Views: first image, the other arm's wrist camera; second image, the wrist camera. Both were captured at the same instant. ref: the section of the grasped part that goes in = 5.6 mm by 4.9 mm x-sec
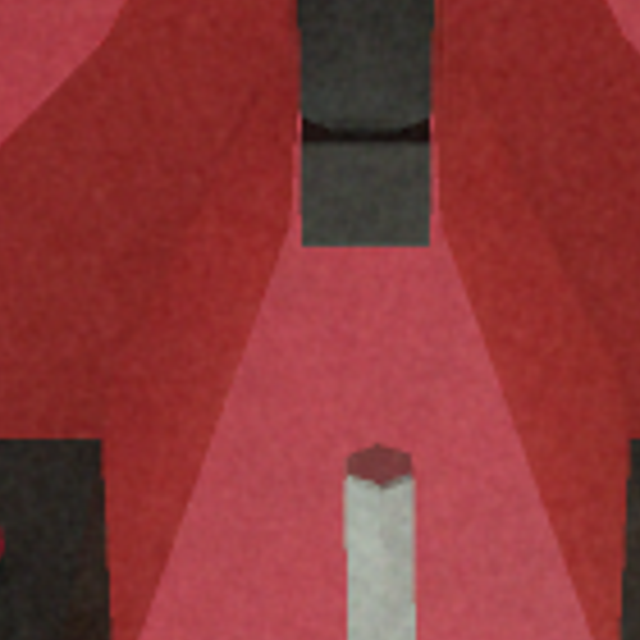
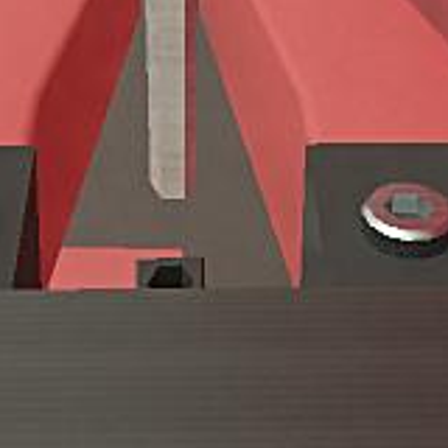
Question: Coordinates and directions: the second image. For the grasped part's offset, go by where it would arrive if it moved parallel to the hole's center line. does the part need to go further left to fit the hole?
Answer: yes
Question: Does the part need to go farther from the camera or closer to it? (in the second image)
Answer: Closer to the camera, by 1 mm.
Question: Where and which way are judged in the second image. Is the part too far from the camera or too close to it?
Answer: Too far from the camera, by 1 mm.
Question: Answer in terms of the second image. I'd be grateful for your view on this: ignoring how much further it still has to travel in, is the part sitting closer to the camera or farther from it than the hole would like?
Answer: farther
